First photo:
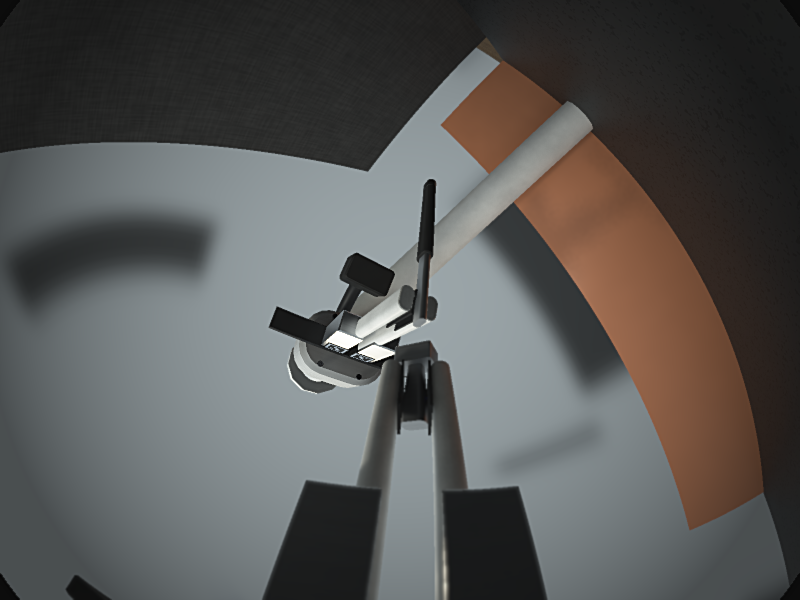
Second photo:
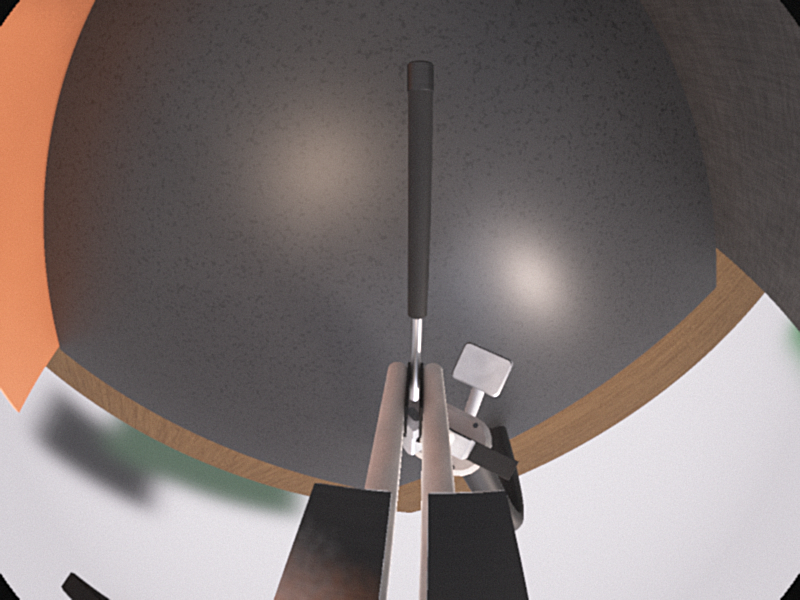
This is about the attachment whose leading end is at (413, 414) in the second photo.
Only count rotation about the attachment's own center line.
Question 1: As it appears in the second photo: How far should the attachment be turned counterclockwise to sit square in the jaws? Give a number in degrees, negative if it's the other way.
+21
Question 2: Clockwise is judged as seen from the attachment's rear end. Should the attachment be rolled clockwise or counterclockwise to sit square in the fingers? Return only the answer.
Clockwise
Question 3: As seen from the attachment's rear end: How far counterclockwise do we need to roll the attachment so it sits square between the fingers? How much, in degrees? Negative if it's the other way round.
-21
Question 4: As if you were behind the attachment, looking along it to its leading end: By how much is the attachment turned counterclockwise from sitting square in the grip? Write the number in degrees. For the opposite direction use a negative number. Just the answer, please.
+21
